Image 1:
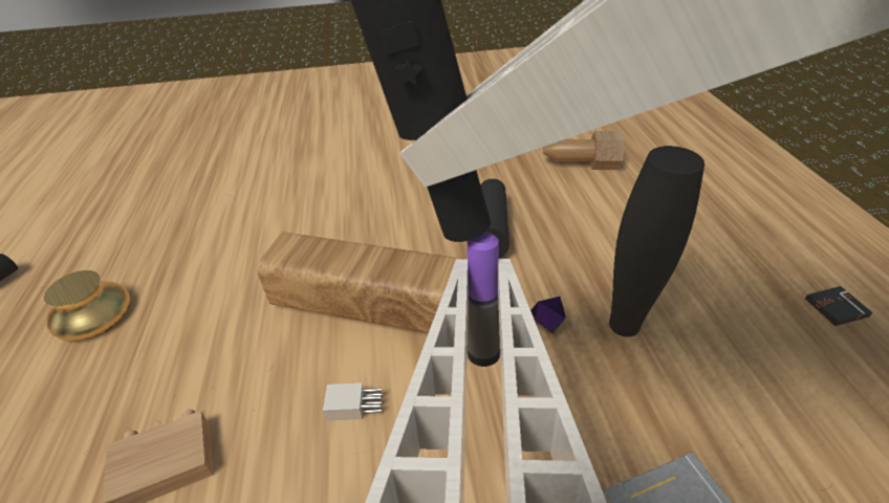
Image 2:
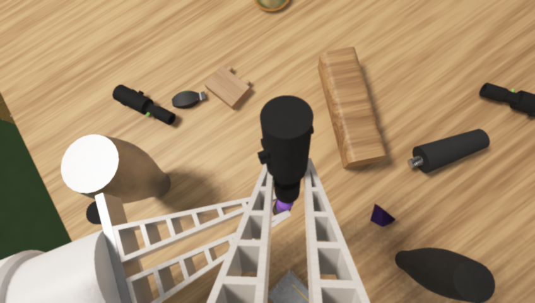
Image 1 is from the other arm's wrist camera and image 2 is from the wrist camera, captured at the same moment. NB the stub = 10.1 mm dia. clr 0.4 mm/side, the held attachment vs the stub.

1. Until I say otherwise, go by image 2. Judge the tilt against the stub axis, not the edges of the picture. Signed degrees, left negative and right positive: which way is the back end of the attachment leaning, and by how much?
-5°
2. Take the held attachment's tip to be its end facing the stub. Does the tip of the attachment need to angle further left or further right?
Further left
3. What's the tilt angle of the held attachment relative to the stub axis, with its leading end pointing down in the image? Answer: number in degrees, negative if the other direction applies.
12
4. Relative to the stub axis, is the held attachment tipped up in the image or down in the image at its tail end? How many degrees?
Up, 12°
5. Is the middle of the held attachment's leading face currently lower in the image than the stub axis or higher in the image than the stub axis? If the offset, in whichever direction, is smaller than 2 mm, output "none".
Higher
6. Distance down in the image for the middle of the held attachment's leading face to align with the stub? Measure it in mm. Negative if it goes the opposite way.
6
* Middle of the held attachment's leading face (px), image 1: x=466, y=228
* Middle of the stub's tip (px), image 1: x=482, y=237
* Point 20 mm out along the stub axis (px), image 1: x=482, y=180
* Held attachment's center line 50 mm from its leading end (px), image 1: x=419, y=73
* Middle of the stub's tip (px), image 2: x=286, y=201
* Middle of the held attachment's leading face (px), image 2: x=287, y=191
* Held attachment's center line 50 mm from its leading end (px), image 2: x=286, y=152
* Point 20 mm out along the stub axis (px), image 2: x=289, y=196
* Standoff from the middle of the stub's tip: 2 mm
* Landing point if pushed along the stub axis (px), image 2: x=286, y=192
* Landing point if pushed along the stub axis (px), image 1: x=467, y=232
